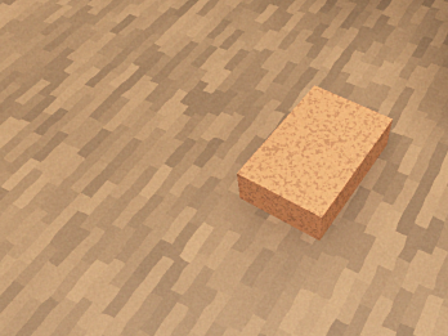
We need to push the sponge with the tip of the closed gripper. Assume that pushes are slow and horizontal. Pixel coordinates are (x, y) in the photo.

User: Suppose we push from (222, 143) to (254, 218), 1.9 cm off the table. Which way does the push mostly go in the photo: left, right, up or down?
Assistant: down

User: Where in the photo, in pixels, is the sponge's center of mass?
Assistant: (316, 158)

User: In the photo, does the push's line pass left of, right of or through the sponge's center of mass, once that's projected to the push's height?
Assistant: Left of it

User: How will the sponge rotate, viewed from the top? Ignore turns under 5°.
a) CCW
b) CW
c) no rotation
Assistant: a
